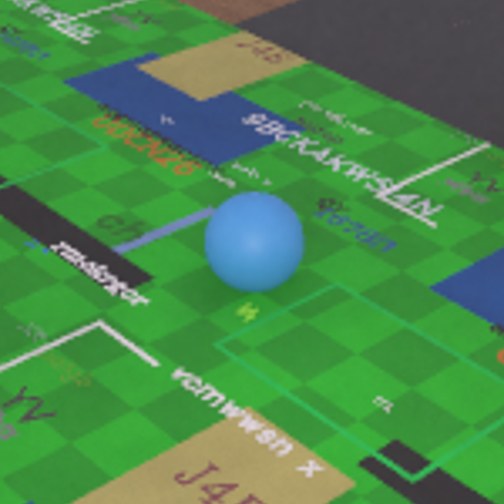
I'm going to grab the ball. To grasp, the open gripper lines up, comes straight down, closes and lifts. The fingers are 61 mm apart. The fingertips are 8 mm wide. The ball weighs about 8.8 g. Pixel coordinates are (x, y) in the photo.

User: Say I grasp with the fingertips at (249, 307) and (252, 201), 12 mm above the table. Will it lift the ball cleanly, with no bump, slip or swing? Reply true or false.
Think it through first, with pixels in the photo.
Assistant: Way in: clear.
The fingers overlap it by 19 mm from their tips.
Width at the pads: 29 mm
Once gripped, the pads press on it head-on.
Weight: about 8.8 g
Center of mass: (254, 242), 1 mm horizontally from the middle of where it's gripped
The pads can hold that.
Answer: true
